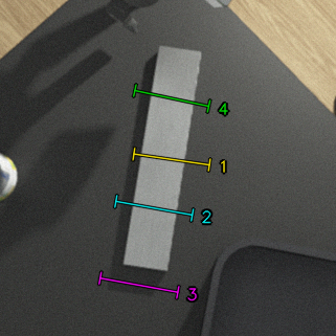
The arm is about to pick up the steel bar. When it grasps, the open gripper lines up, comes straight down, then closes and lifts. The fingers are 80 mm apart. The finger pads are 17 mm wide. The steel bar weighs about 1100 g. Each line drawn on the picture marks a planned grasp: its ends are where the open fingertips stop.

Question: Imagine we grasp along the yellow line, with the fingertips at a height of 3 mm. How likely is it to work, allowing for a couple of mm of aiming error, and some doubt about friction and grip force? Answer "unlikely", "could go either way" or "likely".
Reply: likely
